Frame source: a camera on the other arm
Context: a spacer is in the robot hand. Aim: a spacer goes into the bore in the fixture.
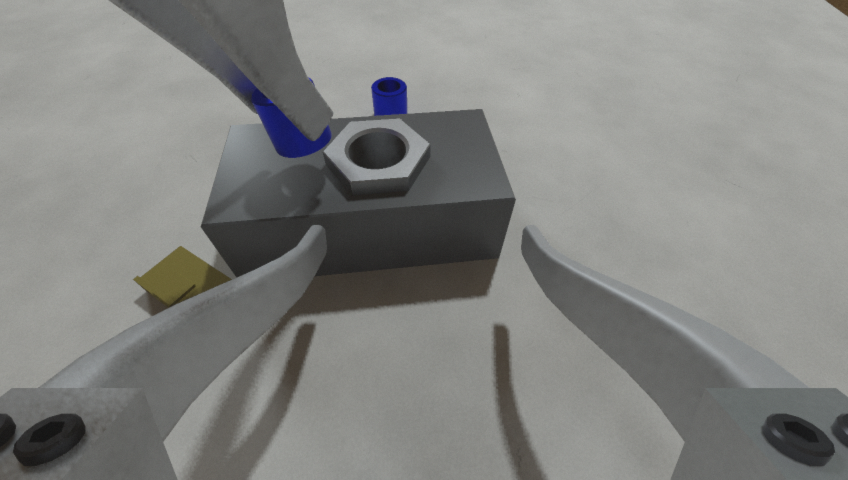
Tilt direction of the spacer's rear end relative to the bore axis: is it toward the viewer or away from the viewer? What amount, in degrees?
away, 8°

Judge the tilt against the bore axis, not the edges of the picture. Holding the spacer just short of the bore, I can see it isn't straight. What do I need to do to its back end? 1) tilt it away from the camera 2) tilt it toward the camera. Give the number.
2

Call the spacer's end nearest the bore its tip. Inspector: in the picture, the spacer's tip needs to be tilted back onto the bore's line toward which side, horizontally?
Left

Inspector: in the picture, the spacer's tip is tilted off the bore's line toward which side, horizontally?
Right

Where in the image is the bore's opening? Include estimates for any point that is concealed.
(377, 147)

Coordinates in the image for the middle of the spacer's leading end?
(303, 141)

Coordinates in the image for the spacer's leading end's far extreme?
(303, 127)

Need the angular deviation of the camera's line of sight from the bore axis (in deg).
51°

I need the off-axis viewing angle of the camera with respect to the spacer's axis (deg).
62°

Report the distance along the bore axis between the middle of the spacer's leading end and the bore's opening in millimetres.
7.1 mm

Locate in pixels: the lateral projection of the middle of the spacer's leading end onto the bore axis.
(375, 131)

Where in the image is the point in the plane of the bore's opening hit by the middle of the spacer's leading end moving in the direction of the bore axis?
(308, 157)
